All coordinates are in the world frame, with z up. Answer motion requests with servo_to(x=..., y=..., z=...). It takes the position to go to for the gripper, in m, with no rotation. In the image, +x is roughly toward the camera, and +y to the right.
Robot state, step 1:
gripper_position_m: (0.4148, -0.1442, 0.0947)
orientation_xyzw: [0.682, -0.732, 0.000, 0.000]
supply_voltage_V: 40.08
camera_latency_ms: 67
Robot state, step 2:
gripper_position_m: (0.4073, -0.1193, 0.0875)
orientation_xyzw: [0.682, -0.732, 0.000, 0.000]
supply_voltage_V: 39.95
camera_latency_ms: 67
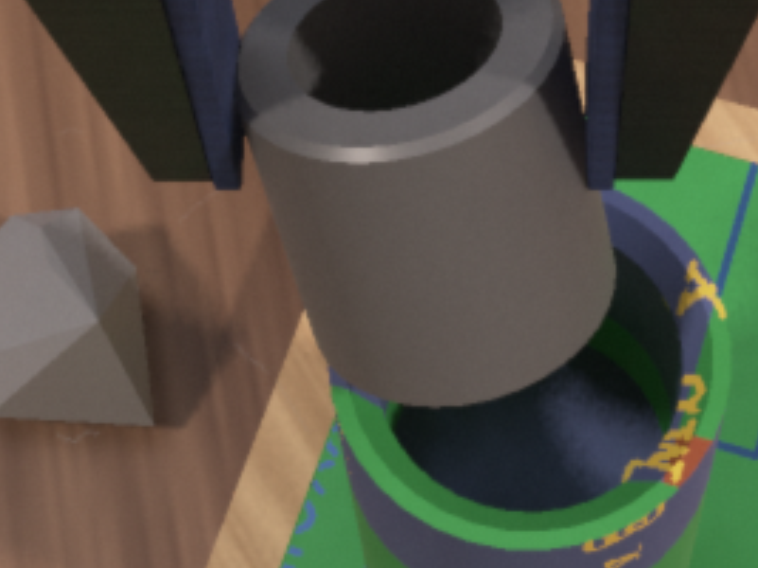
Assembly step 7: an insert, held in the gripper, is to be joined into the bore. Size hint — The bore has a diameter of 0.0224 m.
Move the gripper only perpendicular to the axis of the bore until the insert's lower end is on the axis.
servo_to(x=0.4108, y=-0.1147, z=0.0875)
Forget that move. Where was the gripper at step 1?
(0.4148, -0.1442, 0.0947)
